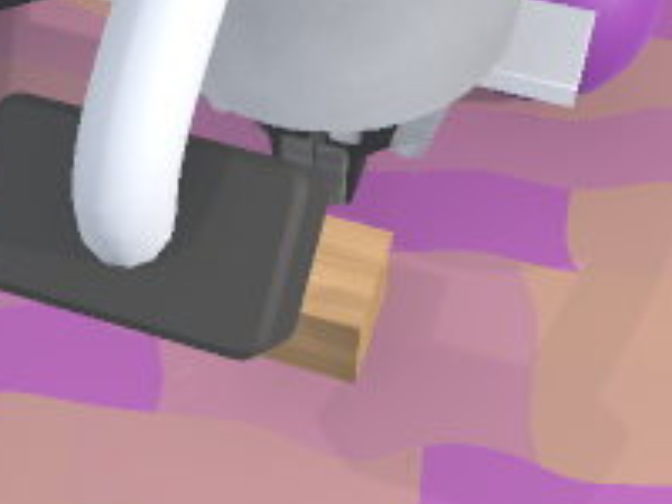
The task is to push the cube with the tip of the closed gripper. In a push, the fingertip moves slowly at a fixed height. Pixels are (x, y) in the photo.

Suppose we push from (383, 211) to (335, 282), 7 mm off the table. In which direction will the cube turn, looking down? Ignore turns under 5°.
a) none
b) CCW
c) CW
a
